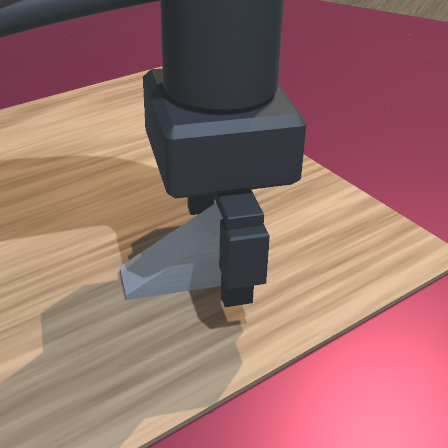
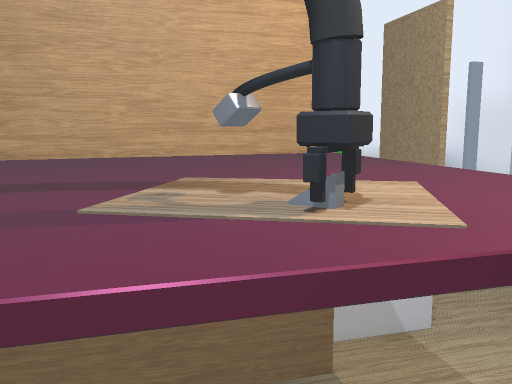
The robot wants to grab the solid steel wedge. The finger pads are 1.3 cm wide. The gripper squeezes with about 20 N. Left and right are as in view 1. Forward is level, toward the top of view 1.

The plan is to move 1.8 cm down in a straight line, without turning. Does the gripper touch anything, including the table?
Yes
